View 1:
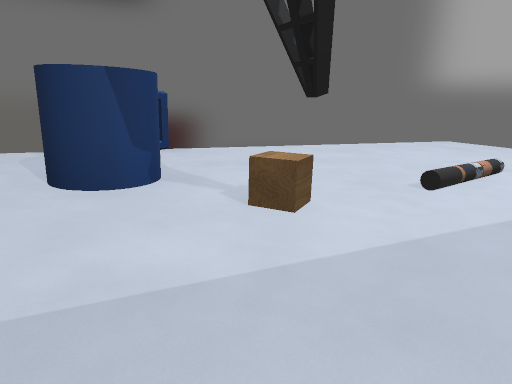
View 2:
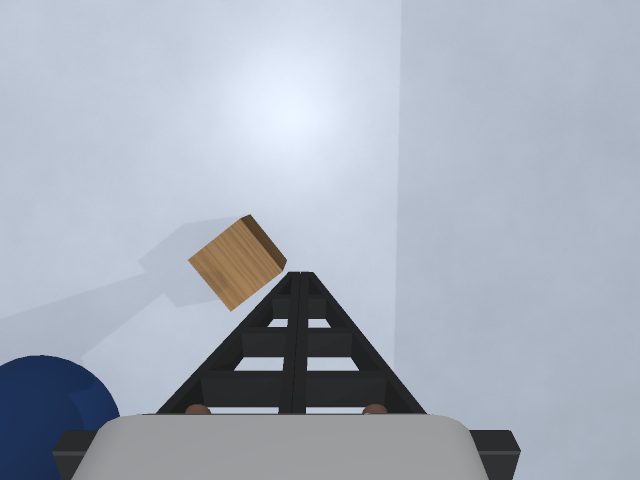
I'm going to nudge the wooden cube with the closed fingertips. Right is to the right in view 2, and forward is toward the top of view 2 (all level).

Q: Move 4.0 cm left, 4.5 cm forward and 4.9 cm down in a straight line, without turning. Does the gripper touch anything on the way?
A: No
